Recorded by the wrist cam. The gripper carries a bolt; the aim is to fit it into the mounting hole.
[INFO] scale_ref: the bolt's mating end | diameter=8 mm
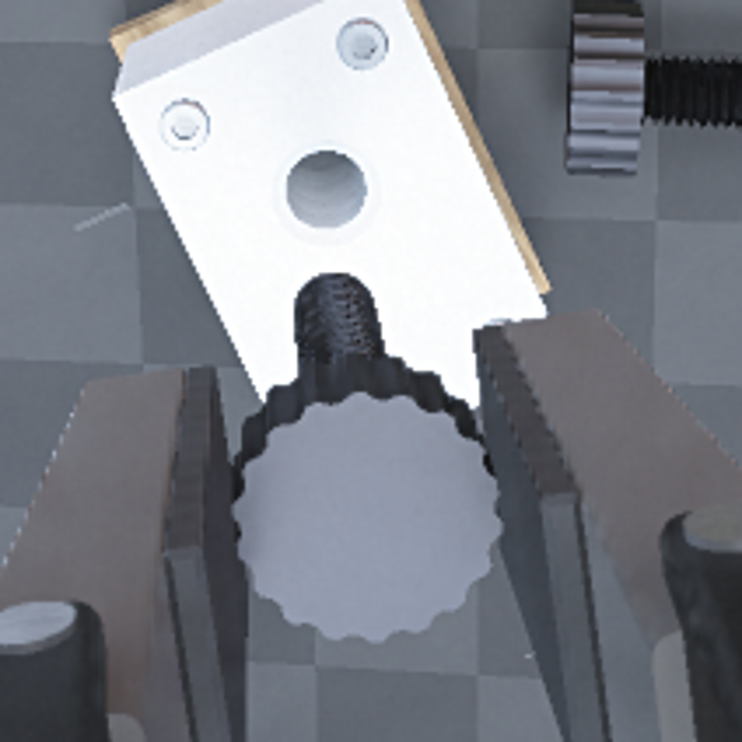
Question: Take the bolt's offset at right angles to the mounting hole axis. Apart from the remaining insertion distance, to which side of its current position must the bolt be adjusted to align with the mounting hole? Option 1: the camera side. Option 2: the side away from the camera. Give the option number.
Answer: 1

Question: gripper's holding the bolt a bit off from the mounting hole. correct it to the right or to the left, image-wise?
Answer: to the right

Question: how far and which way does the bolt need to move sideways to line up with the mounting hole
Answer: 0.8 mm right

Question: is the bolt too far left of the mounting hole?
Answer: yes
